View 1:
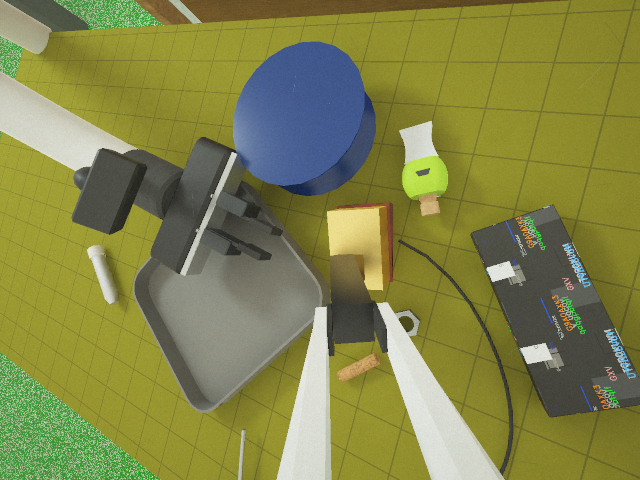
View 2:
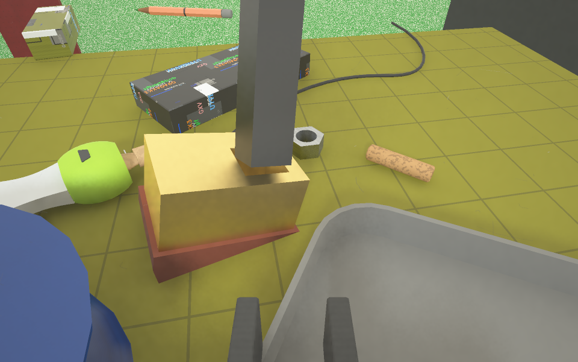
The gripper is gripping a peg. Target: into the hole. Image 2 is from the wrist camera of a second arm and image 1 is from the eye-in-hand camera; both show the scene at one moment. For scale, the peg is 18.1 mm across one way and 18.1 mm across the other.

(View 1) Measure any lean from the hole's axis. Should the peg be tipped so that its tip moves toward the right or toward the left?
Its tip should move toward the right.
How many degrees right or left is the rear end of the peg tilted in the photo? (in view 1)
21° right.
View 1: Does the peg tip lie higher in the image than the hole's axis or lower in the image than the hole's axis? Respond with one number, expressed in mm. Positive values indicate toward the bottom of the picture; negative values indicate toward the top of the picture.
-1.3
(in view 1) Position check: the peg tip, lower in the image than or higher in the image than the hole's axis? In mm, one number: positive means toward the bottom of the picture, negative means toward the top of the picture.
-1.3
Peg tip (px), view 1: x=341, y=266
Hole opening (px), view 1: x=351, y=267
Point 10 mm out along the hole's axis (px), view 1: x=347, y=270
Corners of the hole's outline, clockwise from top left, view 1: x=337, y=254, x=363, y=254, x=365, y=280, x=339, y=279
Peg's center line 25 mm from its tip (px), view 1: x=343, y=274
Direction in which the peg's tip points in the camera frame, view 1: [0.02, -0.16, 0.99]
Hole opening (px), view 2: x=259, y=160
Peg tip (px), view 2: x=262, y=160
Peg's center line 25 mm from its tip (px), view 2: x=265, y=100
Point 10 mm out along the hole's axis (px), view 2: x=263, y=140
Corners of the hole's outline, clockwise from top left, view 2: x=229, y=148, x=271, y=146, x=289, y=172, x=245, y=175
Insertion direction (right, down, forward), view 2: [-0.24, 0.79, 0.56]
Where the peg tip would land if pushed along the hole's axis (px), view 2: x=260, y=168
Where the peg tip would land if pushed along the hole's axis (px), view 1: x=343, y=264
